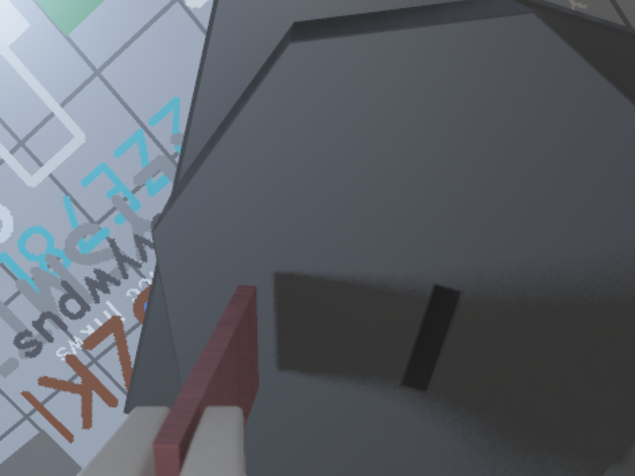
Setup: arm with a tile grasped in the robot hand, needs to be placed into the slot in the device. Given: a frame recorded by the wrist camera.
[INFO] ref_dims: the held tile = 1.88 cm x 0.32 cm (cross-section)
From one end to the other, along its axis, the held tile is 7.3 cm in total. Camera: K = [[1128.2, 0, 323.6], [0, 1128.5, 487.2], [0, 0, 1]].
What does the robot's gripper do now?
Swing the tile's back end 4 degrees right and 3 degrees away from the camera, pivoting on its tip. Twist it 16 degrees clockwise, as seen from its back end. Move the tile 33.2 mm right and 6.4 mm away from the camera. Then push it straight in.
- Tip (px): (249, 337)
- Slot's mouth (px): (430, 340)
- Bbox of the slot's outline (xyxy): [401, 285, 461, 392]
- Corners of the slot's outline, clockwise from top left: (435, 285), (461, 292), (426, 392), (401, 385)
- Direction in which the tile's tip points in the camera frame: [0.07, -0.42, 0.91]
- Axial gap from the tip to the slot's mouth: 11.7 mm
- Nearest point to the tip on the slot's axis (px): (436, 362)
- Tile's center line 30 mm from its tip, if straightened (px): (237, 403)
